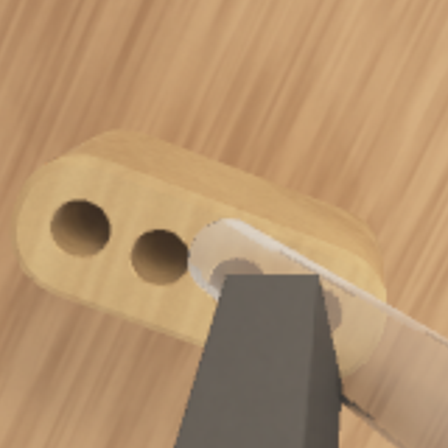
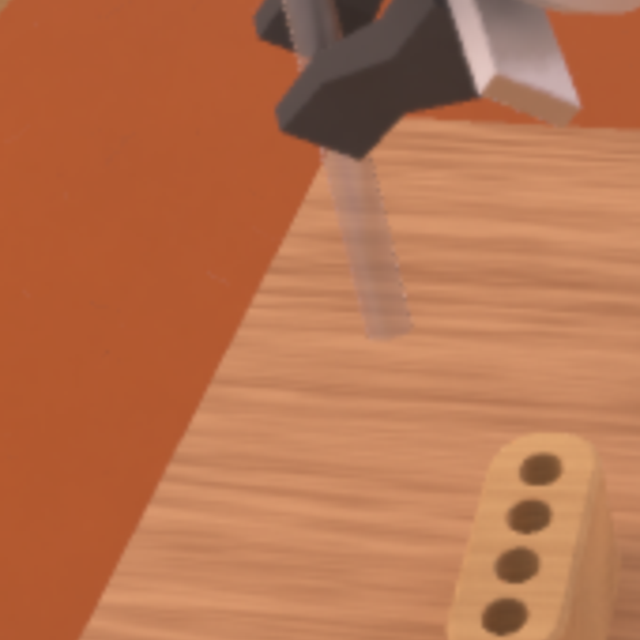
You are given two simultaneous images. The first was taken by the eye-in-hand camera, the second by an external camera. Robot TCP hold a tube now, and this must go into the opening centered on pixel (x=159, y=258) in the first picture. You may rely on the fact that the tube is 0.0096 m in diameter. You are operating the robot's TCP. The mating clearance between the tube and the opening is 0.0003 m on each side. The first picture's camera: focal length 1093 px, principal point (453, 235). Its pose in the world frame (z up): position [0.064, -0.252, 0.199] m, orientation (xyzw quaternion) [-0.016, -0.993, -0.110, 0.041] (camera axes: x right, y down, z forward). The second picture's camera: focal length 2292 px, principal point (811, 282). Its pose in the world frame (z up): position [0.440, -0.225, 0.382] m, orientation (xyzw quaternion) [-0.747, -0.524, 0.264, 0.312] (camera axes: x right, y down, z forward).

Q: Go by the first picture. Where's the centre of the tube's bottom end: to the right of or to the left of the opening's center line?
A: Right
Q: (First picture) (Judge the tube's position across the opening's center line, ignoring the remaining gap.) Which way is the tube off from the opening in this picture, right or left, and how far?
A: Right, 18.5 mm
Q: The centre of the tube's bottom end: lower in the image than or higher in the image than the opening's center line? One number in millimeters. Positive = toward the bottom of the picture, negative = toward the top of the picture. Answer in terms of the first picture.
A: -13.9
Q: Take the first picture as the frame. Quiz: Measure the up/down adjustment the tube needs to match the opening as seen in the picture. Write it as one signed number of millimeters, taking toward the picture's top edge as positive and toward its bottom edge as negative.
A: -13.9 mm
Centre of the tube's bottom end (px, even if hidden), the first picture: (224, 255)
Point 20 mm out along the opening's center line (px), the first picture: (137, 288)
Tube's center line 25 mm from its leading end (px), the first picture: (299, 307)
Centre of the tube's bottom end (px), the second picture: (390, 333)
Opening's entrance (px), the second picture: (517, 564)
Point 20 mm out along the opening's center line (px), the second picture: (503, 502)
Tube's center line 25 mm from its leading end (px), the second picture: (362, 218)
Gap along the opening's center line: 57.4 mm
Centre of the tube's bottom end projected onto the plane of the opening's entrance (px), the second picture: (439, 521)
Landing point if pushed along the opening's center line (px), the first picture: (263, 178)
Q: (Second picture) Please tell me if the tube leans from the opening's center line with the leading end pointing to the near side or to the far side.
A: Near side
